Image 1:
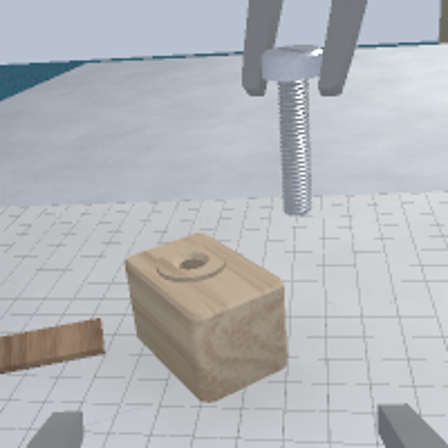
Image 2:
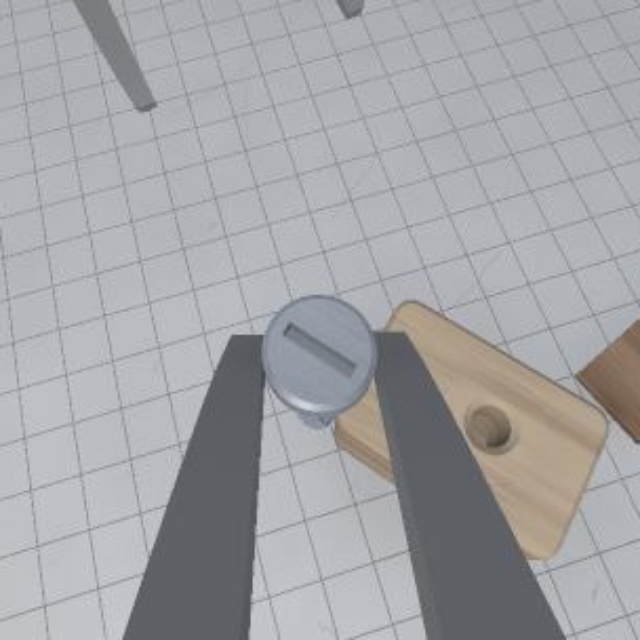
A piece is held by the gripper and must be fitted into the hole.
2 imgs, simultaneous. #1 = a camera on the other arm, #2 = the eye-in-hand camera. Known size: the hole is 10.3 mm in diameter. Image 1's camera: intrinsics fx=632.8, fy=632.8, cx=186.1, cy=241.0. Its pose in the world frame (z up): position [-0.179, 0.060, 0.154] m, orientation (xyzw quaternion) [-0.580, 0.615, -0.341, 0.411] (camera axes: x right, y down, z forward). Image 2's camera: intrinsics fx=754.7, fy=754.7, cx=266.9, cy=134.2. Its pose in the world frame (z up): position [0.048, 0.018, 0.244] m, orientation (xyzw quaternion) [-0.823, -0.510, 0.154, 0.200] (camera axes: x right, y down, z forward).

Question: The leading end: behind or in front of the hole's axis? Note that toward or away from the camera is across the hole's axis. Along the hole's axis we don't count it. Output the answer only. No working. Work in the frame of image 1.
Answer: in front

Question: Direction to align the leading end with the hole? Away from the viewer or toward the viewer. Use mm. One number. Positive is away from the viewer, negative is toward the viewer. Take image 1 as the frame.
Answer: 18.5
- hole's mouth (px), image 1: (191,260)
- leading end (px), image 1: (297,211)
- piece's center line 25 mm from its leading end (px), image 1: (295,141)
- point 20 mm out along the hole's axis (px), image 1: (185,214)
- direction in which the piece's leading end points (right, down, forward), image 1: [0.11, 0.90, 0.43]
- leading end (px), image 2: (316,406)
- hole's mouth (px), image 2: (492,425)
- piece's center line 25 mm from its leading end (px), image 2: (317,384)
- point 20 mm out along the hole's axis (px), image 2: (510,411)
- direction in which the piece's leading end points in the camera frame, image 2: [0.05, 0.49, 0.87]
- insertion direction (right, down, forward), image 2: [0.05, 0.49, 0.87]
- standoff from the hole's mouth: 25.6 mm
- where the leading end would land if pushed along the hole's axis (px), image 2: (316,423)
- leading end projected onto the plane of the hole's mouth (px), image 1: (300,275)

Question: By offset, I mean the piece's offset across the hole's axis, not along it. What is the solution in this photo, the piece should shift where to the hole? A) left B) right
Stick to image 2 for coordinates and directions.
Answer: B

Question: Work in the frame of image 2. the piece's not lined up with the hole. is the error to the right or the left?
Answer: to the left
